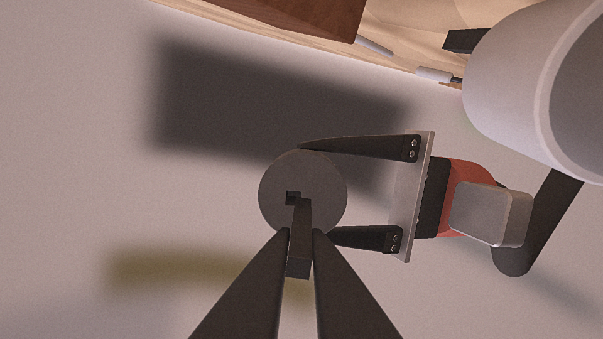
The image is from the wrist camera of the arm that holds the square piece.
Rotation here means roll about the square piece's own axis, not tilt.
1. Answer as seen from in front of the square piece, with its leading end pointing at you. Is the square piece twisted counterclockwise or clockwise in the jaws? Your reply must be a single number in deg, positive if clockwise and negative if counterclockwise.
-7
